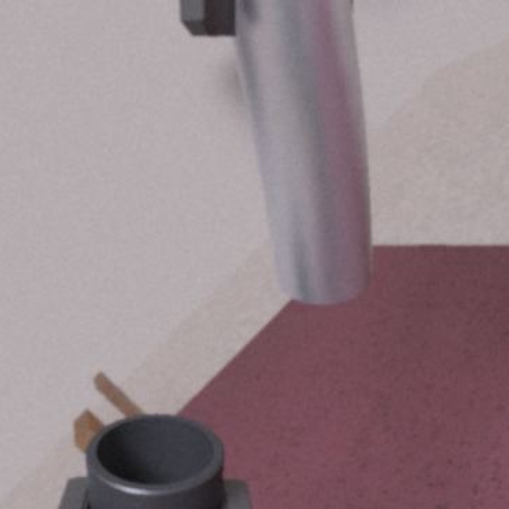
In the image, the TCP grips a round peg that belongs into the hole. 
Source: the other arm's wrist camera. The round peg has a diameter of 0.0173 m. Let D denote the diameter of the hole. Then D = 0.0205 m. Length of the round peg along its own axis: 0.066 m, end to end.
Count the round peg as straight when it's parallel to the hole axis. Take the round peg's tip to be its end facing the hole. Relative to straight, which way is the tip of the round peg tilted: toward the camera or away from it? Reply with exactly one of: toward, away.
away

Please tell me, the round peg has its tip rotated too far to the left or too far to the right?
Too far to the right.

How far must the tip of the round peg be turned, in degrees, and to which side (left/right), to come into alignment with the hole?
11 degrees, left

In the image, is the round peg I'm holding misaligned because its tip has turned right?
Yes

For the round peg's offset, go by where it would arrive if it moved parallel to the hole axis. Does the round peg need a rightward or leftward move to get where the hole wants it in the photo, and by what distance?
Leftward, 27.8 mm

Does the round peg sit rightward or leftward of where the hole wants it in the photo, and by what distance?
Rightward, 27.8 mm

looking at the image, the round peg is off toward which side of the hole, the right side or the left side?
the right side

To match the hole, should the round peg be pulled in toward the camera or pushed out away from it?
Pulled in

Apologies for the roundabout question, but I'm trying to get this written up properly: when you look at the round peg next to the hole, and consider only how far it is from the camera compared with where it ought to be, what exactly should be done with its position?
Move it closer to the camera

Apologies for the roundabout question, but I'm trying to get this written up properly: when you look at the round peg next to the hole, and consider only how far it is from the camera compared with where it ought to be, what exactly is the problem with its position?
It's too far from the camera
